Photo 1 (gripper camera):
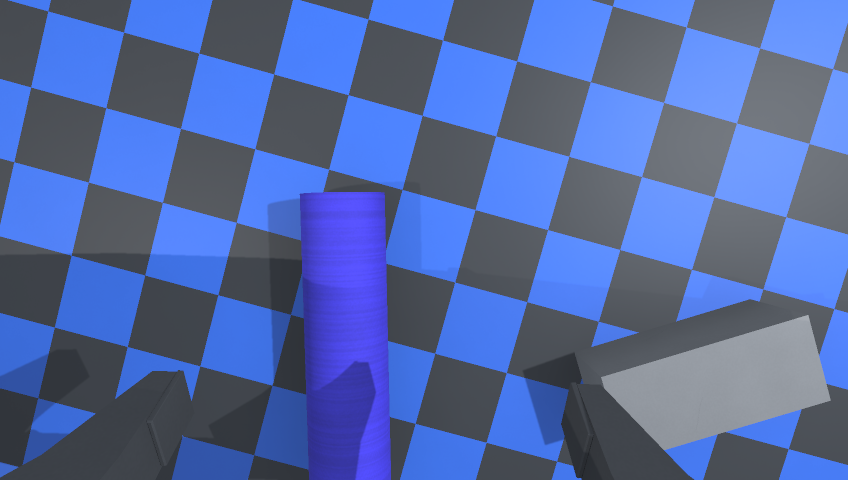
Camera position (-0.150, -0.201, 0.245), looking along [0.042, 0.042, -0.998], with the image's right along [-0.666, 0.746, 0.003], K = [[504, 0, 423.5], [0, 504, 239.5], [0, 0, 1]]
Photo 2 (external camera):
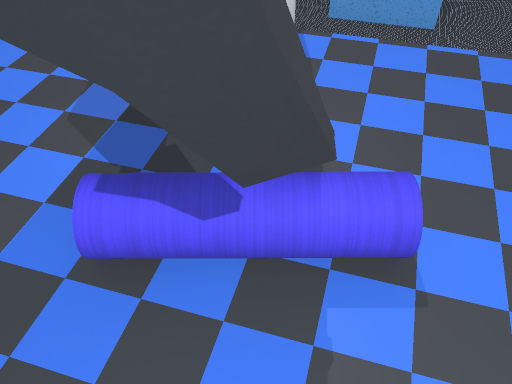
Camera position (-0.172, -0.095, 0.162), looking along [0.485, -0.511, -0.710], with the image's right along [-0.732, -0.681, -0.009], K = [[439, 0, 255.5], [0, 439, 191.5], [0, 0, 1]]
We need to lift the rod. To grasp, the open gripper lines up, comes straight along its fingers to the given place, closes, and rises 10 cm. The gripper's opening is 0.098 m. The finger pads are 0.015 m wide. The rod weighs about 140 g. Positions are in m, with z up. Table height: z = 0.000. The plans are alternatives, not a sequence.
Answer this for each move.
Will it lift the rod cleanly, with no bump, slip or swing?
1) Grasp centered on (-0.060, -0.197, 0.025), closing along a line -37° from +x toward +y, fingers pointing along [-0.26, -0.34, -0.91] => Yes
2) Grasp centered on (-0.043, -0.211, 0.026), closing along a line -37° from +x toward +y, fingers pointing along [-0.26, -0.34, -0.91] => No
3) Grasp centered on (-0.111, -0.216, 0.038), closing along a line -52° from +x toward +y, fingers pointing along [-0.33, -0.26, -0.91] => No
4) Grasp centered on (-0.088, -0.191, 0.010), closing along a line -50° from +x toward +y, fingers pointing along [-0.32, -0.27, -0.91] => Yes
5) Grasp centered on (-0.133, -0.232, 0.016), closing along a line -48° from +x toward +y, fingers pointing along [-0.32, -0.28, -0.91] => Yes
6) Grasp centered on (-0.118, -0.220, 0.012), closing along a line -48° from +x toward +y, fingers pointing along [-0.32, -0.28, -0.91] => Yes
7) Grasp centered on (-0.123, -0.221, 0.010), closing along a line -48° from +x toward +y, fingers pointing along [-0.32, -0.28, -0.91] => Yes
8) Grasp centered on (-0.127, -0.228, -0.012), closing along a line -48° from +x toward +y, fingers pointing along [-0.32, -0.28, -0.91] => No
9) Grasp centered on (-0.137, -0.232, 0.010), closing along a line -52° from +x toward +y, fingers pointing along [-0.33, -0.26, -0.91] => Yes
